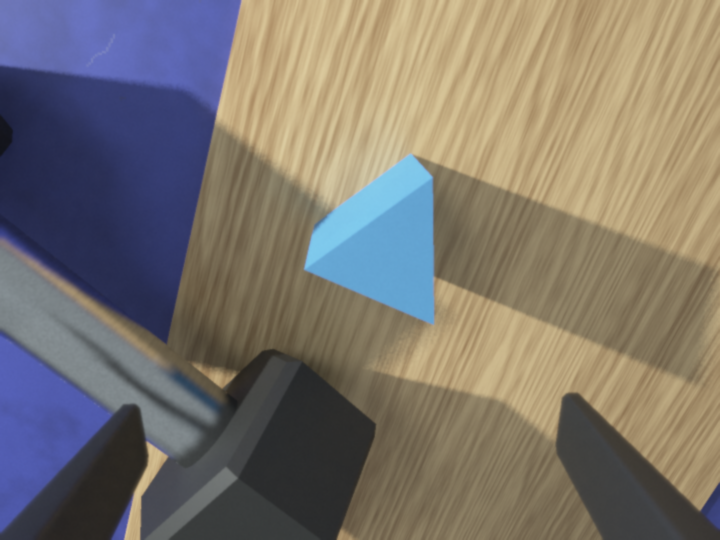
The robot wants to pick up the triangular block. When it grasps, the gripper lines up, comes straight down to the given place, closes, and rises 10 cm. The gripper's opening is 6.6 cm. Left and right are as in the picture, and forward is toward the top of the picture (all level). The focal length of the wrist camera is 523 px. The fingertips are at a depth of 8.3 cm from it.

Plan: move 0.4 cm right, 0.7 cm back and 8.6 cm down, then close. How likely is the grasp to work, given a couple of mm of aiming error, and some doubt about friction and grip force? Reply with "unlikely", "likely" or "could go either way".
could go either way
